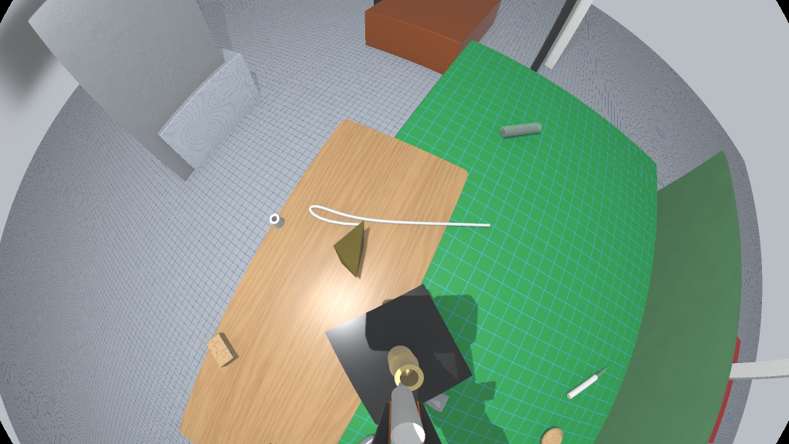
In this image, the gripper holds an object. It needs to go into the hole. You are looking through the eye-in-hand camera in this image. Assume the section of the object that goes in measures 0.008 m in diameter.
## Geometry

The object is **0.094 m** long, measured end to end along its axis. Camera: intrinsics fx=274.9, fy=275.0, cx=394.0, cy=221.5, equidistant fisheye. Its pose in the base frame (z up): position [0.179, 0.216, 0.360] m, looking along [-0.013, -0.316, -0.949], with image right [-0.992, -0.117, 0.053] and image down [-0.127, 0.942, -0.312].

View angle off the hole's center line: 16°
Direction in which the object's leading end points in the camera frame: [-0.01, 0.37, 0.93]
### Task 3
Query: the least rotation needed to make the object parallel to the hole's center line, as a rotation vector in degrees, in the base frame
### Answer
[-3, -3, 0]
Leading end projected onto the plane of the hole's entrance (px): (399, 380)
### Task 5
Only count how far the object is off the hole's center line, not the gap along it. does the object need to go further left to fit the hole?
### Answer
no
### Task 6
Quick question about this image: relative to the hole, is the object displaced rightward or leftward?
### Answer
It's displaced leftward.
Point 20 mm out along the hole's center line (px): (412, 385)
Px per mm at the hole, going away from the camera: 1.4
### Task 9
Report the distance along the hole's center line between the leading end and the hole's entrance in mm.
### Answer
Hard to tell at this size: about 0 to 14 mm. A closer look would settle it.
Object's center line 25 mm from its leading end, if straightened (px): (403, 394)
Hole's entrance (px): (409, 378)
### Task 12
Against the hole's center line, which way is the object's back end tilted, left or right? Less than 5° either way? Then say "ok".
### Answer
ok
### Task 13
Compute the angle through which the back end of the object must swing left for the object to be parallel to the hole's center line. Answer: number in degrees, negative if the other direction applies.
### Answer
-1
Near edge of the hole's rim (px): (406, 369)
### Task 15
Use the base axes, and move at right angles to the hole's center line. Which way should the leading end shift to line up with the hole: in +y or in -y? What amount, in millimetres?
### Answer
-y, 2.3 mm
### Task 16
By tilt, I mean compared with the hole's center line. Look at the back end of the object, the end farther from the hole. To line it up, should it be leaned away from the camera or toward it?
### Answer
Away
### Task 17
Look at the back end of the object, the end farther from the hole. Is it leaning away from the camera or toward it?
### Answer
Toward it
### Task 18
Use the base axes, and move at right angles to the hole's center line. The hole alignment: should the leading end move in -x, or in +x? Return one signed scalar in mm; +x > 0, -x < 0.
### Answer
-6.3
